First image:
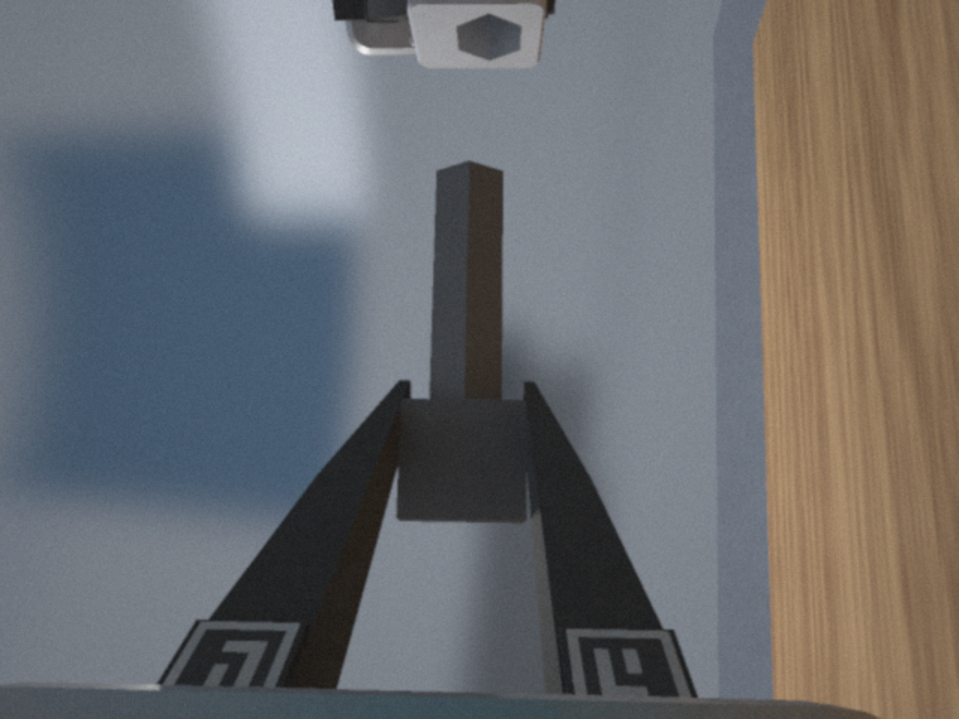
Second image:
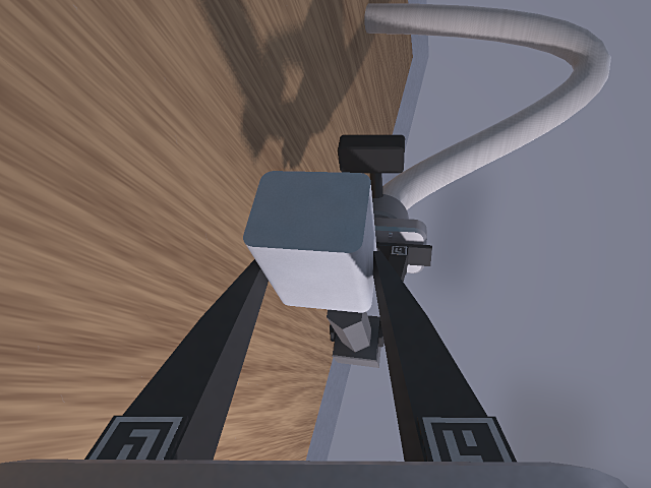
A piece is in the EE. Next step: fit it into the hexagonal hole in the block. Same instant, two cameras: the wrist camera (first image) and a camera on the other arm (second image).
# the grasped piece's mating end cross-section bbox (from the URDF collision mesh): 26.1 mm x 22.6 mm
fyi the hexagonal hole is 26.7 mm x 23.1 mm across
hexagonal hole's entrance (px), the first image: [489, 38]
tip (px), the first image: [470, 180]
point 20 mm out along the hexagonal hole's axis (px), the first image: [488, 91]
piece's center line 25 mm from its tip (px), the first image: [469, 248]
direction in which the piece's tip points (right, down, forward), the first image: [0.01, -0.98, 0.20]
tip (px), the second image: [345, 309]
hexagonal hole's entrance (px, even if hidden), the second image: [322, 275]
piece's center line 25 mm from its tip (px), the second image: [349, 319]
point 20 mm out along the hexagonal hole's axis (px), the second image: [327, 290]
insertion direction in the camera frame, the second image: [-0.15, -0.51, -0.85]
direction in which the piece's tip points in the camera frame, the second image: [-0.17, -0.42, -0.89]
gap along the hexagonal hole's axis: 54 mm
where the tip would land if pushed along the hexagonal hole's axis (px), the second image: [333, 271]
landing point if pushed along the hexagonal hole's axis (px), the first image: [472, 33]
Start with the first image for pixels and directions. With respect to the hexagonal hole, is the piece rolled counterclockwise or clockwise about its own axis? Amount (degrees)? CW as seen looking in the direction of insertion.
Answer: 0°
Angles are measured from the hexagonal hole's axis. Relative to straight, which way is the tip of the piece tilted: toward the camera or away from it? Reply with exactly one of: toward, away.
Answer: away
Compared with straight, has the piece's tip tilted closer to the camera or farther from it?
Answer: Farther from the camera.
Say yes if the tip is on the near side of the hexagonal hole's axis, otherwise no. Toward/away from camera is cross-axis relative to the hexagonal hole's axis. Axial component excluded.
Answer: yes
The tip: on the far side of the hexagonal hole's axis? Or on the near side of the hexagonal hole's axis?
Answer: near side
